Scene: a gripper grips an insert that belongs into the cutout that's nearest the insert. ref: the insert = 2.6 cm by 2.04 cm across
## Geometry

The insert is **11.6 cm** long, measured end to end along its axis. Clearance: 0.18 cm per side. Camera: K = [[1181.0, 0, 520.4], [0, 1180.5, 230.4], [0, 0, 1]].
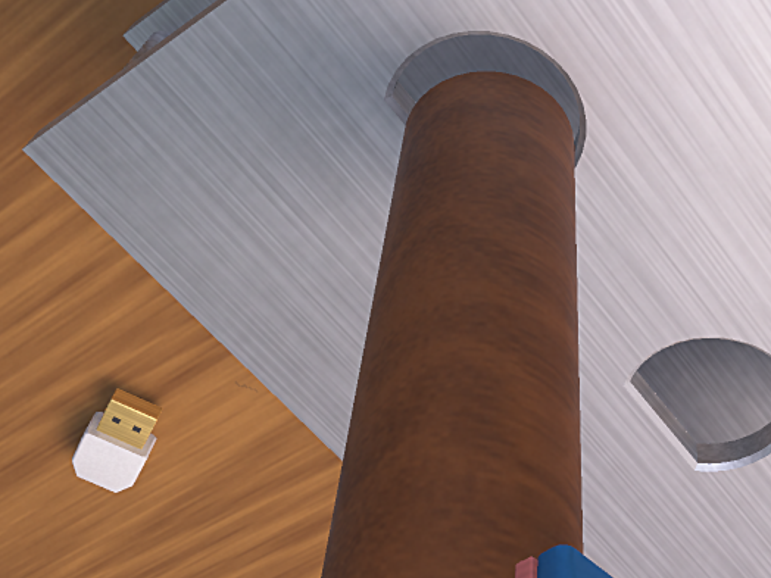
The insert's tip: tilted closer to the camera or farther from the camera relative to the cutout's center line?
closer
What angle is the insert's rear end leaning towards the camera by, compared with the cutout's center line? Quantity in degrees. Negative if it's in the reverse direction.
-3
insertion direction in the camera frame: [0.09, -0.55, 0.83]
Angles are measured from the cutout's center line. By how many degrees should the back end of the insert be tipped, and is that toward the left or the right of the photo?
4°, toward the left.
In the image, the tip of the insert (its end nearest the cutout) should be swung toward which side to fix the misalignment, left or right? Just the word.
right
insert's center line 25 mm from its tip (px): (480, 242)
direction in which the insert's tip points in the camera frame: [0.02, -0.61, 0.79]
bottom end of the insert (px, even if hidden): (489, 141)
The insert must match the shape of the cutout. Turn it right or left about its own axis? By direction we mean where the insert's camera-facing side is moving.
right
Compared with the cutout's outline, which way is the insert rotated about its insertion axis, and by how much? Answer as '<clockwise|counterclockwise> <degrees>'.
counterclockwise 5
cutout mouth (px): (483, 125)
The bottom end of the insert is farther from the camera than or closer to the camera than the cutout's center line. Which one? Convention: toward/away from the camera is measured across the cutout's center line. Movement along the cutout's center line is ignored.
farther
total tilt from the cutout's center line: 5°
